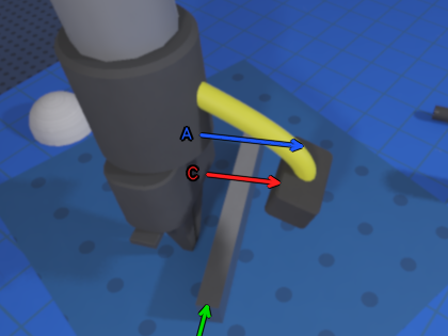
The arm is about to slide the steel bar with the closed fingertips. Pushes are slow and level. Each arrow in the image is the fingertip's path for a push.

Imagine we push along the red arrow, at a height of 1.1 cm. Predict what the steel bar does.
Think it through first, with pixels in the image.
The push goes from [207, 174] to [278, 182].
In the image, it goes mostly right.
The center of mass is at [235, 214].
The push's line passes above the center of mass.
Pushing right, above the center of mass, turns it clockwise.
Answer: It slides, and turns clockwise by about 25° (seen from above).
